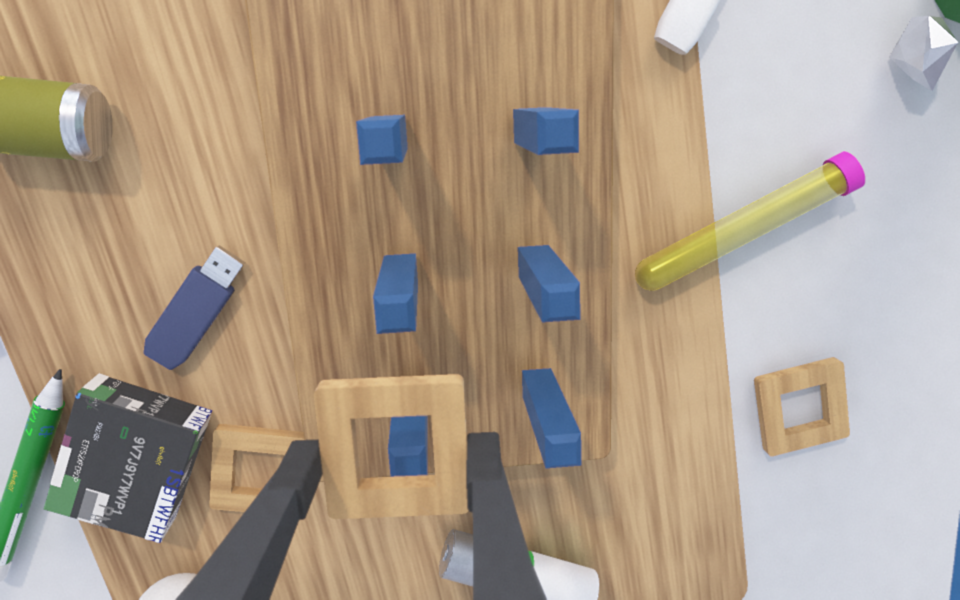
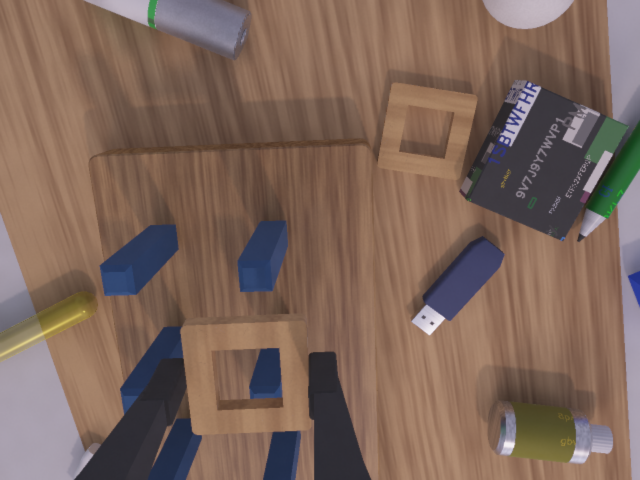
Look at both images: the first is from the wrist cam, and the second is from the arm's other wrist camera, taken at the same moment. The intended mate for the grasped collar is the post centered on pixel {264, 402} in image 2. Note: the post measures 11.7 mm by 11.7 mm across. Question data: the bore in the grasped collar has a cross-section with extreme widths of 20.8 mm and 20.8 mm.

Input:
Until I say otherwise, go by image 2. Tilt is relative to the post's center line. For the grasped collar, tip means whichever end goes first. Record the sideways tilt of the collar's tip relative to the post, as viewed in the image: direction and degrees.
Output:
Left, 3.3°

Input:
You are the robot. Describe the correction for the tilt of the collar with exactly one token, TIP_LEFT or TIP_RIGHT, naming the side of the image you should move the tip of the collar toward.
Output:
TIP_RIGHT

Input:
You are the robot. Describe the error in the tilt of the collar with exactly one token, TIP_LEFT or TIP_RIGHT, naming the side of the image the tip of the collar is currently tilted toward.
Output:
TIP_LEFT

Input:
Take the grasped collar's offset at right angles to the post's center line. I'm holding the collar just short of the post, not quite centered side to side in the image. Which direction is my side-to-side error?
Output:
Leftward.

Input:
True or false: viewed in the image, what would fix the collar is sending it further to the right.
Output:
True

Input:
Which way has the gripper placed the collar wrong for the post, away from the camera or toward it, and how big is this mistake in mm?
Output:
Toward the camera, 26.4 mm.

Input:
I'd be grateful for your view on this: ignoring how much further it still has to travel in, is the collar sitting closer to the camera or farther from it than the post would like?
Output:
closer
